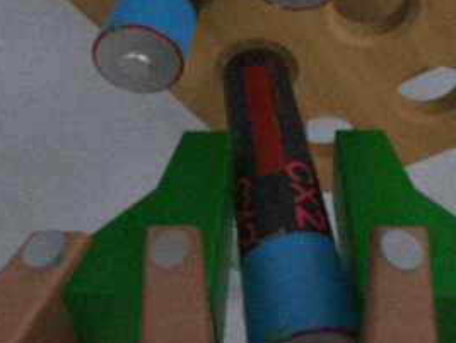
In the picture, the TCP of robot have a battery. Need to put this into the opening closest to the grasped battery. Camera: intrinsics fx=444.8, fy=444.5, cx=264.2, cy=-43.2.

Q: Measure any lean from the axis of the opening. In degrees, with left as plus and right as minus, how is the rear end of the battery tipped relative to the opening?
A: -10°

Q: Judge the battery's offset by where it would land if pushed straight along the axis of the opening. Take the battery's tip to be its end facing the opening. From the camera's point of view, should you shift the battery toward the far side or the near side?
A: The far side

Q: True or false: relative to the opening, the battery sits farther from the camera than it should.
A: False

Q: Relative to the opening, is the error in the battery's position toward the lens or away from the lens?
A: Toward the lens

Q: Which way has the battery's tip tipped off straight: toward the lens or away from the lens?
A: Away from the lens, by 2°.
